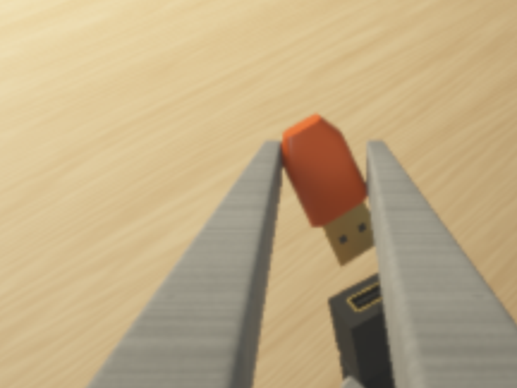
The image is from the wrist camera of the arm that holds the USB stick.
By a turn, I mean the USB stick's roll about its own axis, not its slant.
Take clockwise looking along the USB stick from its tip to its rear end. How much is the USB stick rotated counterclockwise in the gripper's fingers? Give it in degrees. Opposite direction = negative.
-12.1

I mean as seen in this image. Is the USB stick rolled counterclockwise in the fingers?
yes

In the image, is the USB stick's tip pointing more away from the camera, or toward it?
away

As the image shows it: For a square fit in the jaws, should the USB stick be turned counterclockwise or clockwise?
clockwise

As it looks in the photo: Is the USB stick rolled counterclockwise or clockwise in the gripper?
counterclockwise
